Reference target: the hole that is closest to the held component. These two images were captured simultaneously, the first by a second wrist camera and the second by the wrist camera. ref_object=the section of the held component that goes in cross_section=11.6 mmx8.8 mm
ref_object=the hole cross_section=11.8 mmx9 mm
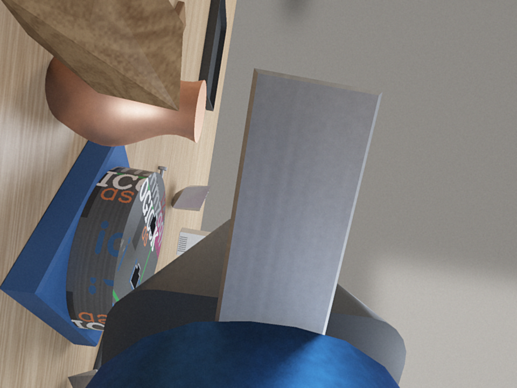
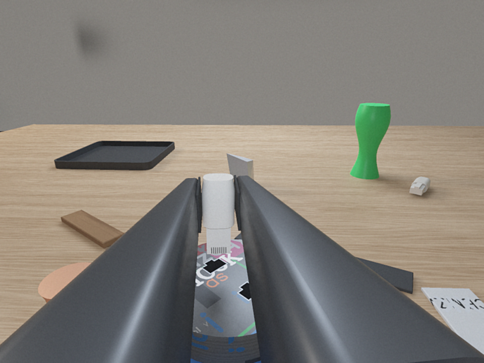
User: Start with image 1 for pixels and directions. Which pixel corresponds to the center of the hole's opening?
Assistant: x=152, y=225
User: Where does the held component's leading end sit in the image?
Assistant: x=179, y=240
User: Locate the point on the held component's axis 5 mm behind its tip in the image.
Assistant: x=189, y=242
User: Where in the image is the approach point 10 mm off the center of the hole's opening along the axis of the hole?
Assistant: x=173, y=228
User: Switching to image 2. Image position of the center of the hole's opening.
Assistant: x=214, y=265
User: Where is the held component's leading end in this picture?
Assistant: x=218, y=250
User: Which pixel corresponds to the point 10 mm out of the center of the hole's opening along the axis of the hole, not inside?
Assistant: x=214, y=250
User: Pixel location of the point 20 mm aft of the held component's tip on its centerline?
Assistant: x=218, y=214
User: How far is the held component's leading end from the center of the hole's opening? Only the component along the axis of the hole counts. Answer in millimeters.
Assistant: 15.0 mm
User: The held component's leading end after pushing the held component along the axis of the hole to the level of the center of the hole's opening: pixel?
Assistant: x=219, y=275
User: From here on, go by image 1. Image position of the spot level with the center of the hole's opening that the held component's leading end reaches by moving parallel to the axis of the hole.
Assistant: x=147, y=236
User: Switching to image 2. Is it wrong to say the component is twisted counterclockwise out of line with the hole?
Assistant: Yes
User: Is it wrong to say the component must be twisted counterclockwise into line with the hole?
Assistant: No
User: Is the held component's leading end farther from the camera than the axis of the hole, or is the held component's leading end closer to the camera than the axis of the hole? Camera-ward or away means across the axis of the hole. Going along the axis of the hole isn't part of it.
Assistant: Closer
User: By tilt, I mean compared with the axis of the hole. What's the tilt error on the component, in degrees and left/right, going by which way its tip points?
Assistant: 2° left
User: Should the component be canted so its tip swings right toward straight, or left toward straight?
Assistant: Right
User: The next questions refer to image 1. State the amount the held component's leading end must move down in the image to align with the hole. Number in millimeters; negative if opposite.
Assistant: -5.3
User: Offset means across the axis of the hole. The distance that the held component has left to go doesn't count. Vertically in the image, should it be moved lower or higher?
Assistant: Higher
